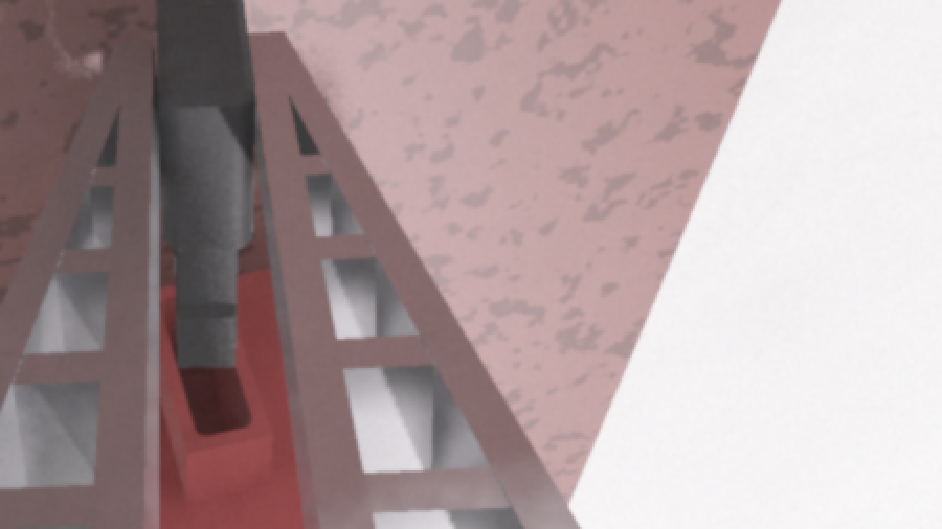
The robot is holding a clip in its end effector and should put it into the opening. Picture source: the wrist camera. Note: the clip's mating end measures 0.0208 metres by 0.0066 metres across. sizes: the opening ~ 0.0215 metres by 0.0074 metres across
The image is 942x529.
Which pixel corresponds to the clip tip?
(203, 306)
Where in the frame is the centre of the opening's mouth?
(204, 359)
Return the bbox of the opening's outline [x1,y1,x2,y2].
[157, 288, 254, 438]
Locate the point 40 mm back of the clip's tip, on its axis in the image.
(202, 29)
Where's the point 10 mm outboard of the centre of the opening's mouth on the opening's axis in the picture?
(203, 313)
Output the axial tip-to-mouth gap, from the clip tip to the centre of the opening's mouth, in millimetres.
15.8 mm
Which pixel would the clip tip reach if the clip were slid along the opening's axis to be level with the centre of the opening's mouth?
(203, 382)
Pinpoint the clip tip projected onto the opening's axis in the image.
(203, 284)
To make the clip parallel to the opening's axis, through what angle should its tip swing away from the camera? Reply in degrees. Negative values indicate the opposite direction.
7.8
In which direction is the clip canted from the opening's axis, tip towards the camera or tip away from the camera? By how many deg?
Towards, 7.8 deg
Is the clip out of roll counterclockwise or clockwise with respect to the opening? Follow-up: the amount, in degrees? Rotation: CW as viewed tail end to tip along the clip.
Clockwise, 12.4 deg
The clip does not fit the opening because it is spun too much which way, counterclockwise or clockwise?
clockwise
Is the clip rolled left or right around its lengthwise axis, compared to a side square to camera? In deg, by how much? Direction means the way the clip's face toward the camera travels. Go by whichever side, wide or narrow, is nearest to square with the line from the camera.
Right, 2.3 deg
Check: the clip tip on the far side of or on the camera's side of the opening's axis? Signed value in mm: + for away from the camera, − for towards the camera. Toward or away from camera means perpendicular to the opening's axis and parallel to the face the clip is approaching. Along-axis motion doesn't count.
-3.4
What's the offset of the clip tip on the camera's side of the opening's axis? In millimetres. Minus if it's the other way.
3.4
